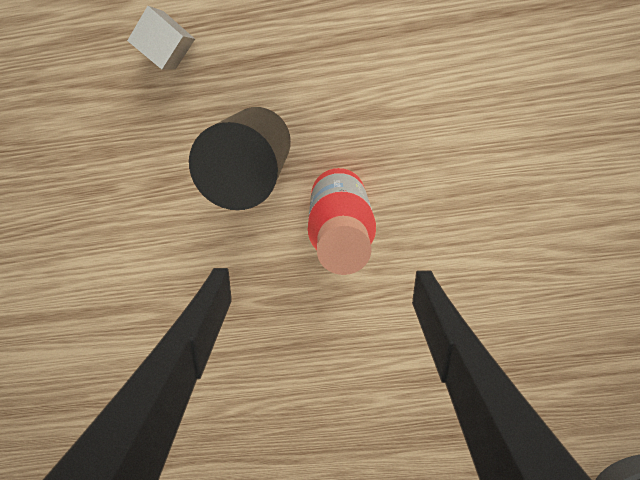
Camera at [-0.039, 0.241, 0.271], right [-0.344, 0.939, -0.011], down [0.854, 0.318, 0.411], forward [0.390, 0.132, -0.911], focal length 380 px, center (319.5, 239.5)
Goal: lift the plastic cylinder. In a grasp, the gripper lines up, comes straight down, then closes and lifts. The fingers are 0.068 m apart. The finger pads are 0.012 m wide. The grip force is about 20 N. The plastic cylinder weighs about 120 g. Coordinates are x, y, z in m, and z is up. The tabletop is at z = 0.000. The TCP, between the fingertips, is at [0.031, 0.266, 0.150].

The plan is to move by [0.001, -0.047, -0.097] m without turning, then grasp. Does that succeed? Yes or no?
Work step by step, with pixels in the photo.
Open fingertips: [189, 177] and [305, 178]
Their height above the table: 0.053 m
Way in: clear.
The fingers overlap it by 0.027 m from their tips.
Width at the pads: 0.042 m
Once gripped, the pads press on it about 15° from head-on.
Weight: about 120 g
Center of mass: [247, 152], 0.013 m horizontally from the middle of where it's gripped
The pads can hold that.
Answer: Yes

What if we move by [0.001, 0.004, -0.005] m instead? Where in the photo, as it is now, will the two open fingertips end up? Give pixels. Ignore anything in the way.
[243, 283] and [420, 285]

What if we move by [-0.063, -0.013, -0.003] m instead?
[242, 104] and [462, 106]

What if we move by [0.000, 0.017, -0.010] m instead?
[276, 284] and [446, 286]

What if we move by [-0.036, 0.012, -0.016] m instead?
[295, 195] and [475, 197]
